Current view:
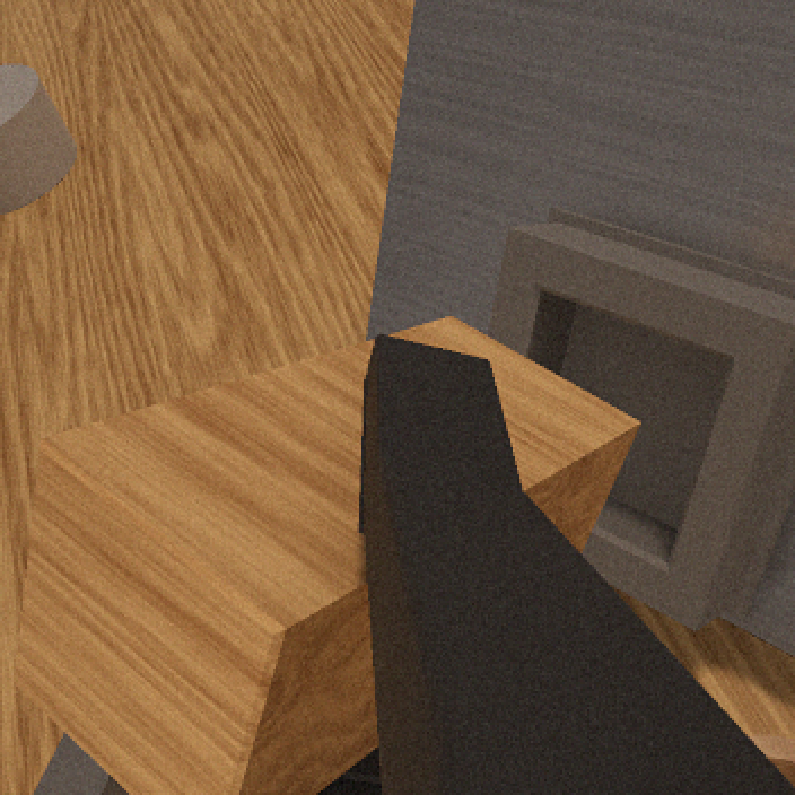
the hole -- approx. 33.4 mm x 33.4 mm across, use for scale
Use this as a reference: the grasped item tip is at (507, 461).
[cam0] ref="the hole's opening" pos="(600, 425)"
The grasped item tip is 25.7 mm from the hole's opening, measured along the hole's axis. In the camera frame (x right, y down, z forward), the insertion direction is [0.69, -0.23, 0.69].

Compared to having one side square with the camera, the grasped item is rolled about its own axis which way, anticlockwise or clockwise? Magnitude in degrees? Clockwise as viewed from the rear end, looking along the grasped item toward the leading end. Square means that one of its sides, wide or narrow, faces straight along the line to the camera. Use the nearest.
Anticlockwise, 35°
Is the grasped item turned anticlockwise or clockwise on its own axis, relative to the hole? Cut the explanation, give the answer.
Clockwise
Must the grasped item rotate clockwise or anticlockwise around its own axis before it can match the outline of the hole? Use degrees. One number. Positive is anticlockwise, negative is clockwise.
9
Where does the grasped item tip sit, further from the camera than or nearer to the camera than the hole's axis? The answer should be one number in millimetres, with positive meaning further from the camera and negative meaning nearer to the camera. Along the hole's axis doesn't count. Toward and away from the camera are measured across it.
-1.3
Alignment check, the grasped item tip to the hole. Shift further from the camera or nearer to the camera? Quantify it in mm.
Further, 1.3 mm
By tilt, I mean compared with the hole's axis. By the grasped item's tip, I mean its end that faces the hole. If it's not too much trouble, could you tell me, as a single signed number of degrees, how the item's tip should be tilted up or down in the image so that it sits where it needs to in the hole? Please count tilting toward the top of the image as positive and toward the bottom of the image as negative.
-5°
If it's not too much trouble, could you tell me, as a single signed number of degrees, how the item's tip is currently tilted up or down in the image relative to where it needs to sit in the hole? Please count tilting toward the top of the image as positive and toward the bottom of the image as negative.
+5°
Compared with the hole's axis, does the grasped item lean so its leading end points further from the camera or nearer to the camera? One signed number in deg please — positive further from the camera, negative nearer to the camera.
5
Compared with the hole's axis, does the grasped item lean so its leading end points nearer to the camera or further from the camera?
Further
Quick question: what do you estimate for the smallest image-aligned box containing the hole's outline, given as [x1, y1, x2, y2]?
[497, 290, 727, 564]
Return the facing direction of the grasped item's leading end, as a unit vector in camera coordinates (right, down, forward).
[0.60, -0.29, 0.75]
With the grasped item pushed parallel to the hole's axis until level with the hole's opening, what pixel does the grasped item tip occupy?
(607, 425)
